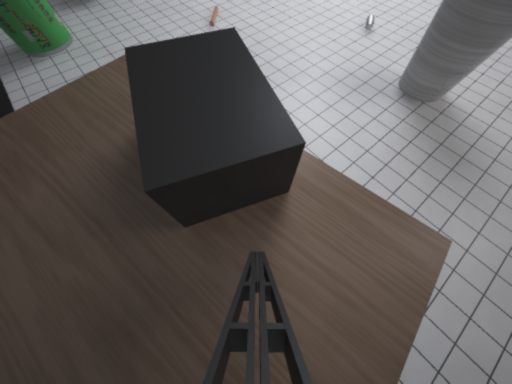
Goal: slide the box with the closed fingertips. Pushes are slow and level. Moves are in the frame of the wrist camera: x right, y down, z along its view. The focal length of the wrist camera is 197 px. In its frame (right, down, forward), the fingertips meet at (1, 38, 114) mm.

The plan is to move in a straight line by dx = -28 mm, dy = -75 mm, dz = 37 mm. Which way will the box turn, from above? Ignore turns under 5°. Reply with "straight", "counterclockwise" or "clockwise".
straight

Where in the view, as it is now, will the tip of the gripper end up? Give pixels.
(220, 142)

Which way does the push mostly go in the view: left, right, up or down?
up

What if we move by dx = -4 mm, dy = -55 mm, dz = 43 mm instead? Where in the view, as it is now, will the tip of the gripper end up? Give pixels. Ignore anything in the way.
(251, 170)

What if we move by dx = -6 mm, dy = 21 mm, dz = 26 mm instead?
(248, 274)
